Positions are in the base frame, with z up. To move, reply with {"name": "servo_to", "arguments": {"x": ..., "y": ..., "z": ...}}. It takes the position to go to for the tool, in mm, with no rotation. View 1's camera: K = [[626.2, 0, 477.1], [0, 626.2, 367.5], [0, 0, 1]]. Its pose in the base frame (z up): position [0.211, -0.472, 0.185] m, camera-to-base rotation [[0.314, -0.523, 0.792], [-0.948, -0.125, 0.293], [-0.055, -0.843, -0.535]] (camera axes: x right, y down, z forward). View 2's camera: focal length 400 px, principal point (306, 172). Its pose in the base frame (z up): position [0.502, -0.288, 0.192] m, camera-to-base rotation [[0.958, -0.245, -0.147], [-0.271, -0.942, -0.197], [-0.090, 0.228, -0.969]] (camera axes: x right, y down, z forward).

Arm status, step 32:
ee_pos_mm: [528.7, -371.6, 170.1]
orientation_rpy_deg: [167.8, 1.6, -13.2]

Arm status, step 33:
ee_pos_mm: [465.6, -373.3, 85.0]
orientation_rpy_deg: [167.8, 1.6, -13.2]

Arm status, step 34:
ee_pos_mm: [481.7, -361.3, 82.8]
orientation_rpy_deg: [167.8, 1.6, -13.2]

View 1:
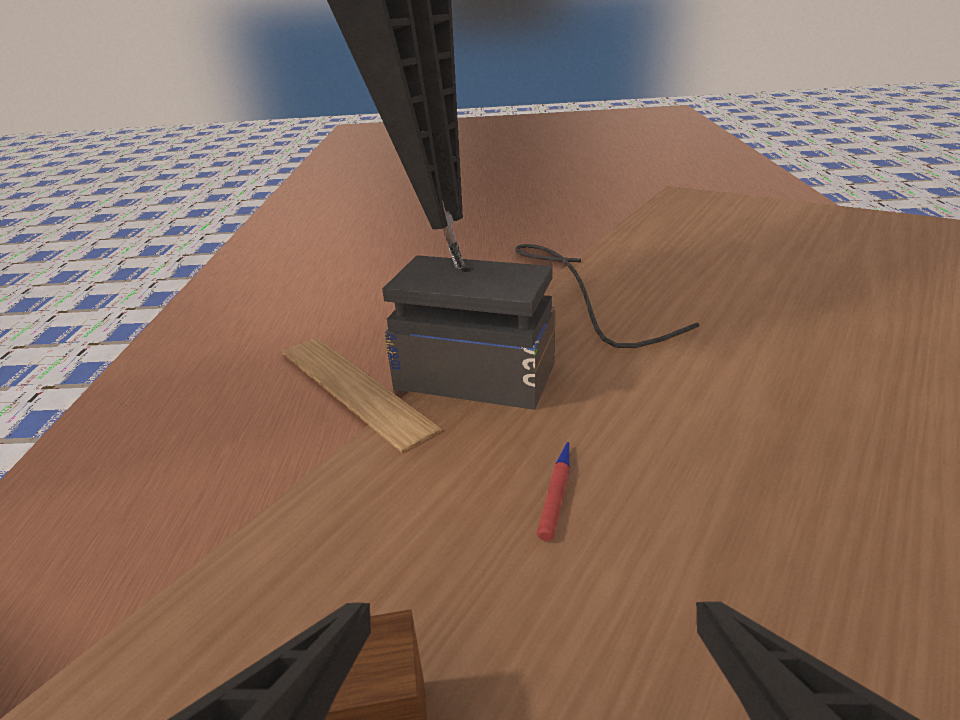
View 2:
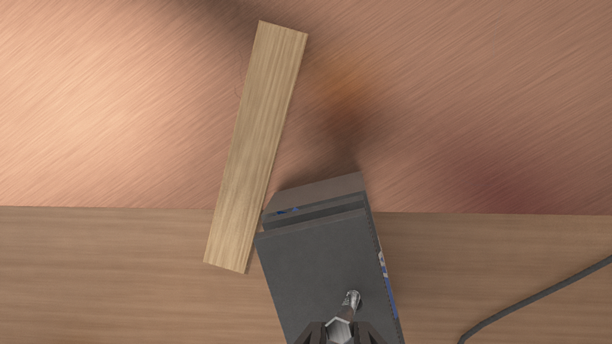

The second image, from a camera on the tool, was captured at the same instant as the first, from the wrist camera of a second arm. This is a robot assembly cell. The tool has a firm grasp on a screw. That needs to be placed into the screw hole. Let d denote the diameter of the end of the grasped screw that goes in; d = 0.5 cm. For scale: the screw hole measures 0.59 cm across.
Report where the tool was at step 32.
[528.7, -371.6, 170.1]

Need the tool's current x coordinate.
481.7 mm

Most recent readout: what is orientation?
[167.8, 1.6, -13.2]

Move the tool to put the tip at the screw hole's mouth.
{"name": "servo_to", "arguments": {"x": 481.2, "y": -365.1, "z": 82.1}}
